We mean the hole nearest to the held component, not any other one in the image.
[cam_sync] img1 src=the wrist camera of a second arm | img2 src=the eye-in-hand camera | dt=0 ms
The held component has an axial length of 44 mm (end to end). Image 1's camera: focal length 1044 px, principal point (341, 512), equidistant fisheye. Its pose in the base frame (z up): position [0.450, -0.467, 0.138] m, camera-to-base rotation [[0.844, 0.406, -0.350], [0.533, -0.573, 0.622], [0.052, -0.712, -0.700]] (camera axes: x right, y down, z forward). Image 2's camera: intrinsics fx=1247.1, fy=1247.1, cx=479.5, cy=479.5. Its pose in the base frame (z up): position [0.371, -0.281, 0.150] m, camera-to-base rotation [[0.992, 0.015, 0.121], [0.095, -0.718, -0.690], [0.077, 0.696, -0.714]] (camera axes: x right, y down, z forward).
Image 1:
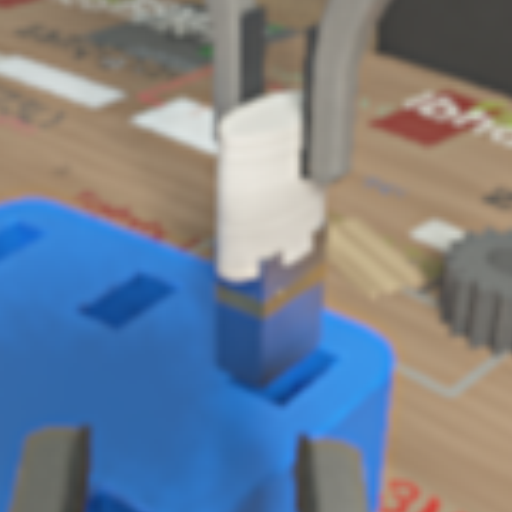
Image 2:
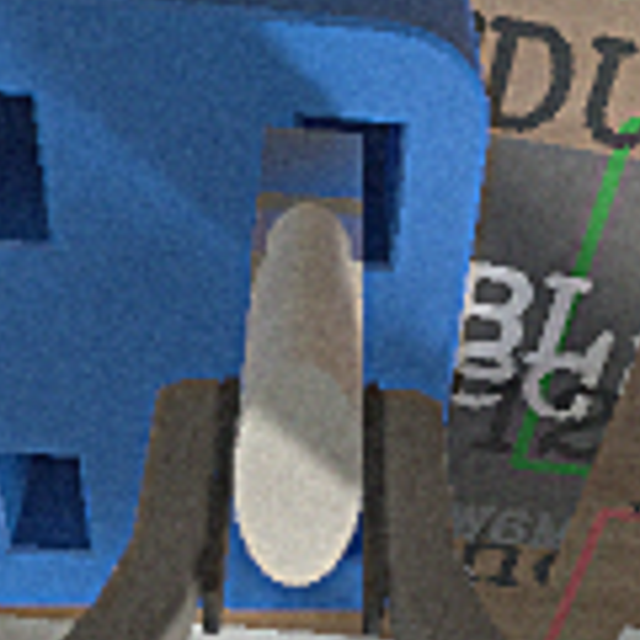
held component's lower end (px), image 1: (269, 358)
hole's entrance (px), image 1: (288, 367)
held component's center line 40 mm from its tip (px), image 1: (276, 136)
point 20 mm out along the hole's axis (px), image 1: (290, 264)
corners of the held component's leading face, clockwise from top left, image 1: (218, 369), (275, 329), (318, 347), (262, 390)
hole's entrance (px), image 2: (347, 197)
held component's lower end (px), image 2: (311, 198)
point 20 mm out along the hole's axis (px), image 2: (347, 311)
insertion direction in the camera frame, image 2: [-0.08, -0.70, 0.71]
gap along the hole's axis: 0 mm
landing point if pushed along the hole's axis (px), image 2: (311, 197)
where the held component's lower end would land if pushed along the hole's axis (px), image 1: (269, 360)

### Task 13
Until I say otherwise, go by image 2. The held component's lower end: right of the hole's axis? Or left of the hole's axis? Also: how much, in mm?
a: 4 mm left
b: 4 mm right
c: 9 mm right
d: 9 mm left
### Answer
a

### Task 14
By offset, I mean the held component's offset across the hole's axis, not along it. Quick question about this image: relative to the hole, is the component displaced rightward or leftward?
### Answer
It's displaced leftward.

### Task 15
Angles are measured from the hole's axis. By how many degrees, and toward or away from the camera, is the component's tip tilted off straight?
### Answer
2 degrees, away from the camera.

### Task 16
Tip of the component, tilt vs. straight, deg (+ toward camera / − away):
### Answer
-2°

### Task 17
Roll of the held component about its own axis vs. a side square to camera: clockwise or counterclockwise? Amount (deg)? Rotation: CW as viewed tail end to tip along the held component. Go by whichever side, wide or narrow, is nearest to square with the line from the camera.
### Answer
0°

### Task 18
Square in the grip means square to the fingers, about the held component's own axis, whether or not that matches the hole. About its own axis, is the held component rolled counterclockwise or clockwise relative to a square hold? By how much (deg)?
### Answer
0°
